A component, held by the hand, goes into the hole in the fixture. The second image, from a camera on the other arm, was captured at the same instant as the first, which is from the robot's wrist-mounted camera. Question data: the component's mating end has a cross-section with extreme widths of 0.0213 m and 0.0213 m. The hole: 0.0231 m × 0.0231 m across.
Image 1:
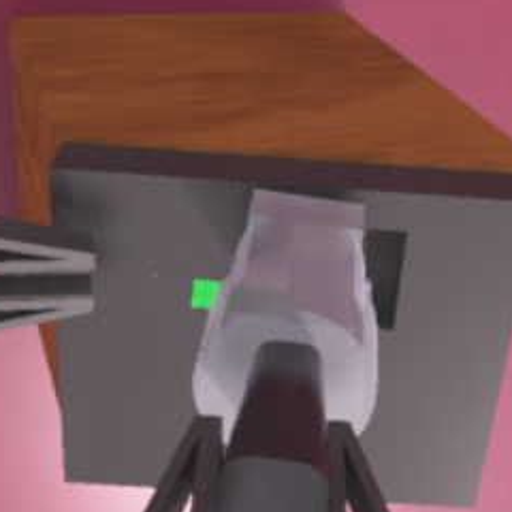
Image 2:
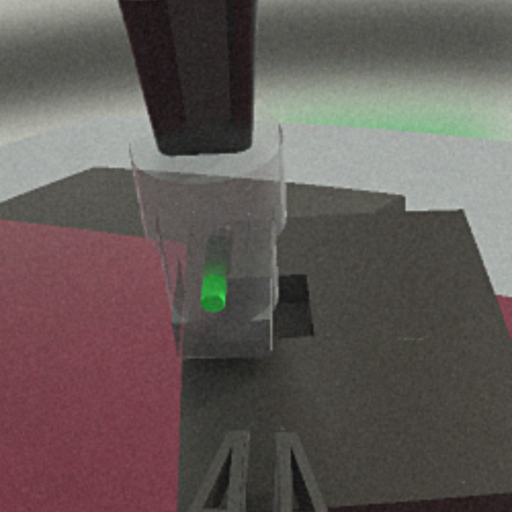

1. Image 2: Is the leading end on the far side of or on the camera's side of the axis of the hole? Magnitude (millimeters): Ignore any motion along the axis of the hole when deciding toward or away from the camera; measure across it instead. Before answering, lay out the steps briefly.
Image 2: leading end at [227, 325], hole at [263, 306]
Image 1: leading end at [302, 244], hole at [344, 278]
Let g be the gap along the axis, d the offset away from image 2's camera, and s the offset to the right in image 2
s ≈ -9.1 mm
In image 2 it looks -3.7 mm out along the axis: 0.74 g + 0.67 d + 0.02 s = -3.7
In image 1 it looks -7.8 mm across the axis (right is positive): 0.99 d - 0.13 s = -7.8
Solving: g = 3.5 mm, d = -9.1 mm
Answer: 9.1 mm to the camera's side

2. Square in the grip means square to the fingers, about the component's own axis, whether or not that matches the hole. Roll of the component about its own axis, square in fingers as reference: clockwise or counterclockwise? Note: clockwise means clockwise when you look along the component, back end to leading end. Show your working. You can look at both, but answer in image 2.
Across its leading end, its midline runs from [184, 326] to [270, 324]
Square in the fingers, that would run from [184, 329] to [270, 321]
So it's rolled about 5° clockwise
Answer: Clockwise

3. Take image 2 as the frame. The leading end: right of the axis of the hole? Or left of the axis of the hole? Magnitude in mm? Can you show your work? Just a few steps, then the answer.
Leading end at [227, 325], hole at [263, 306]
Gap along the axis ≈ 3.4 mm
Pushed straight in, it lands at [228, 335]
Its miss has a component of 37.7 px left
Scale that way ≈ 4.14 px/mm
Offset = 37.7 / 4.14 = 9.1 mm
Answer: 9.1 mm left

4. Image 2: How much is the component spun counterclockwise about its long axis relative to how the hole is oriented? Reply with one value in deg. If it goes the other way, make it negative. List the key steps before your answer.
Across its leading end, its midline runs from [184, 326] to [270, 324]
Matched to the hole, that would run from [184, 328] to [270, 322]
So it's rolled about 3° clockwise
Answer: -3

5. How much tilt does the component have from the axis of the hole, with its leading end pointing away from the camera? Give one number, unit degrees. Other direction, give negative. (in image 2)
3

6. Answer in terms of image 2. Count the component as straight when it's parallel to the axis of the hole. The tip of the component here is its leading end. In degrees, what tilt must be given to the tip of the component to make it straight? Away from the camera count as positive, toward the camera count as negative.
-3°
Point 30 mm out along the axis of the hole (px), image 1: [350, 356]
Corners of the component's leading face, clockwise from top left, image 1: [257, 189], [361, 204], [345, 296], [246, 281]
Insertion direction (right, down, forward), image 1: [0.02, -0.54, 0.84]
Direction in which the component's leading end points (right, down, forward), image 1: [0.07, -0.53, 0.84]
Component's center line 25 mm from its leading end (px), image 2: [217, 245]
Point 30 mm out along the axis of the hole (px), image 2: [256, 206]
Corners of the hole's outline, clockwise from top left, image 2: [216, 279], [306, 273], [314, 336], [216, 342]
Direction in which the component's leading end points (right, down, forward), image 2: [0.05, 0.63, 0.78]
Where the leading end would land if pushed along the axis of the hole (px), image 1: [302, 236]
